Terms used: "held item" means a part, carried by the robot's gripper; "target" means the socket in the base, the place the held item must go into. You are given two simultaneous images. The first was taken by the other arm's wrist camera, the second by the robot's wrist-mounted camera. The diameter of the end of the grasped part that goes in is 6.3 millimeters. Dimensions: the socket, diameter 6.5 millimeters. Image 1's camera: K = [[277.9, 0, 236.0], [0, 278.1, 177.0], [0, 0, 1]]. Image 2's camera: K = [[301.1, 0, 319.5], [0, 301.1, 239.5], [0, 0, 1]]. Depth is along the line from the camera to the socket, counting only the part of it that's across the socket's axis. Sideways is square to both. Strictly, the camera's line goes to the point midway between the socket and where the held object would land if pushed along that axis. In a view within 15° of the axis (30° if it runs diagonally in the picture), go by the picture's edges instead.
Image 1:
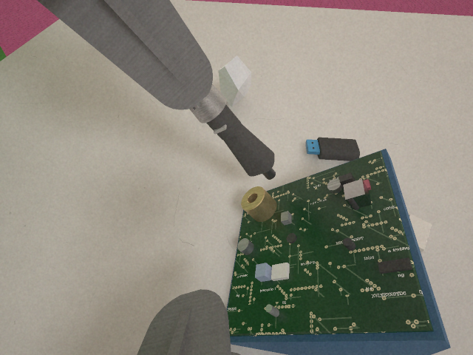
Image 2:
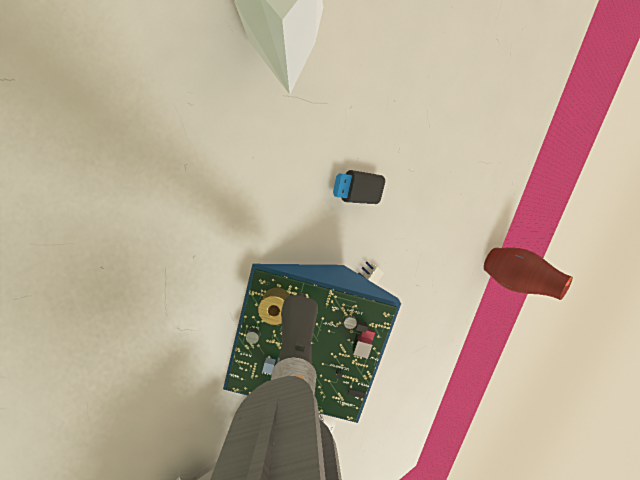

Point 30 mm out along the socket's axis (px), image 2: (261, 342)
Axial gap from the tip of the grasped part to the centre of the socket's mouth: 1 mm
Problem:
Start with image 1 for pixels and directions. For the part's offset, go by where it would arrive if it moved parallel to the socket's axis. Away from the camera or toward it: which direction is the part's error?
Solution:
Away from the camera.
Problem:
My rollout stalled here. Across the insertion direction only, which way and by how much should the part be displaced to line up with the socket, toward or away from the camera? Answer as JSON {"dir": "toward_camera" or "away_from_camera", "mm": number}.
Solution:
{"dir": "toward_camera", "mm": 2}
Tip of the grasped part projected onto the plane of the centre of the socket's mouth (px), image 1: (271, 175)
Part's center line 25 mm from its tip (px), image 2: (298, 326)
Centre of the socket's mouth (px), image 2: (273, 311)
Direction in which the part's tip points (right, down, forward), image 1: [0.57, 0.54, 0.62]
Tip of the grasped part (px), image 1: (271, 175)
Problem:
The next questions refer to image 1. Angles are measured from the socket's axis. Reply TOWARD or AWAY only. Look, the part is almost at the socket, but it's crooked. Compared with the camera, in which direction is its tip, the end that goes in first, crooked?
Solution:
AWAY
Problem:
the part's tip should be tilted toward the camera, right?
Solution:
yes
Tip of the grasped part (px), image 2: (300, 297)
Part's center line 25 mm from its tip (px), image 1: (247, 148)
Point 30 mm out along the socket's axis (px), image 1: (218, 164)
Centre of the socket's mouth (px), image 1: (252, 197)
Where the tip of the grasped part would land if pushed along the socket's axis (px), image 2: (300, 297)
